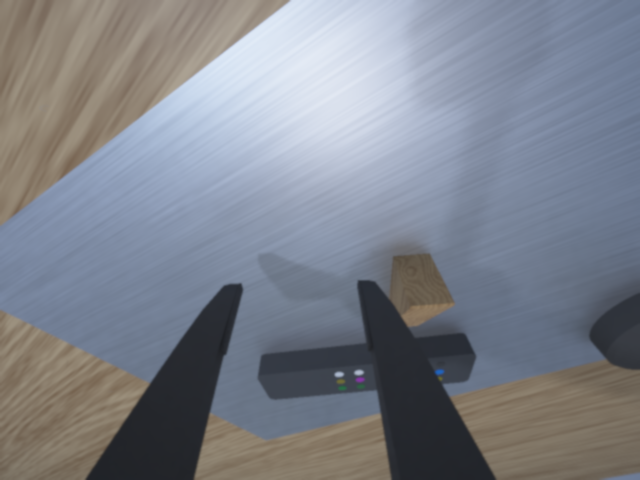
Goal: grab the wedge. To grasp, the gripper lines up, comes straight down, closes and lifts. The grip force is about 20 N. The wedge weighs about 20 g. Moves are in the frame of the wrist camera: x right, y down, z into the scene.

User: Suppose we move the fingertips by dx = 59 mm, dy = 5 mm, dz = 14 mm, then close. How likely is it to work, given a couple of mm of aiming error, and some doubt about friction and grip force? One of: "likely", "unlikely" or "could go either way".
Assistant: likely
